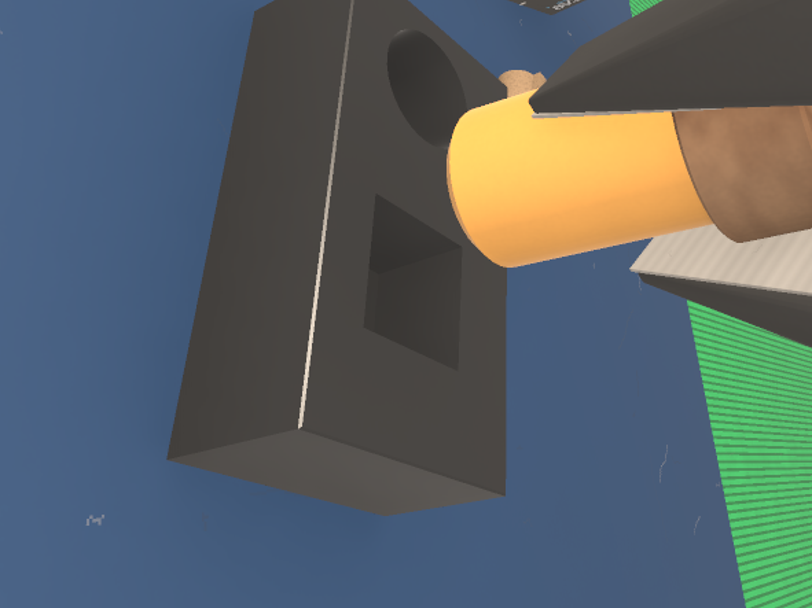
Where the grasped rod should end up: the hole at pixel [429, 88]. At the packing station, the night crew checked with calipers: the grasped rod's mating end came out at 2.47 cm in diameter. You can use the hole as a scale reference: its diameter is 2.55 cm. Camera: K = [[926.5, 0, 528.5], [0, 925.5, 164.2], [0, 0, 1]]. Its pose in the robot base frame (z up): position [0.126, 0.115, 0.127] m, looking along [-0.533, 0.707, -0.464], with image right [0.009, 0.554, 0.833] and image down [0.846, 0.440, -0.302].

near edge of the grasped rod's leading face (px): (453, 208)
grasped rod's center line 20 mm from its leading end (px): (603, 158)
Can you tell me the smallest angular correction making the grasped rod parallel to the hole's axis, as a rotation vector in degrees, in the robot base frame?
[2, -3, 0]
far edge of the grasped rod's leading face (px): (515, 174)
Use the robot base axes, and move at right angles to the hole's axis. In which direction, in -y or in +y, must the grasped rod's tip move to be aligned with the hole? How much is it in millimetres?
+y, 15.9 mm
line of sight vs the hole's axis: 58°
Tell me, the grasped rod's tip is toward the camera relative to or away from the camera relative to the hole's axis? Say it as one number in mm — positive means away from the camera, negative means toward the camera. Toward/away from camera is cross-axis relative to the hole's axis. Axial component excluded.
-38.4
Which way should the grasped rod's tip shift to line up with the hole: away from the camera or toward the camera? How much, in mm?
away, 38.4 mm
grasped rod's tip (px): (486, 190)
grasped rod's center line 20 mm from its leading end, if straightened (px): (600, 149)
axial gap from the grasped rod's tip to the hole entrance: 26.3 mm
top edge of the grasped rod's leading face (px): (464, 125)
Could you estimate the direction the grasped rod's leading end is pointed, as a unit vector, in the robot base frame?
[-0.06, -0.04, -1.00]
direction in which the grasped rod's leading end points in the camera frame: [-0.86, 0.23, 0.46]
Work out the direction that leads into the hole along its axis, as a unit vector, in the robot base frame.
[0.00, 0.00, -1.00]
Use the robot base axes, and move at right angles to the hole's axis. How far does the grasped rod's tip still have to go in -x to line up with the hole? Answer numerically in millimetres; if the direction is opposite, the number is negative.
40.3
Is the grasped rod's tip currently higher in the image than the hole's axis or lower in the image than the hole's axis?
lower
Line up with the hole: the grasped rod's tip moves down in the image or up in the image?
up
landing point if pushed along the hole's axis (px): (357, 236)
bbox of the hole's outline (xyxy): [387, 29, 467, 148]
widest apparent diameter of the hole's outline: 127 px
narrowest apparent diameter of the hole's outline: 66 px
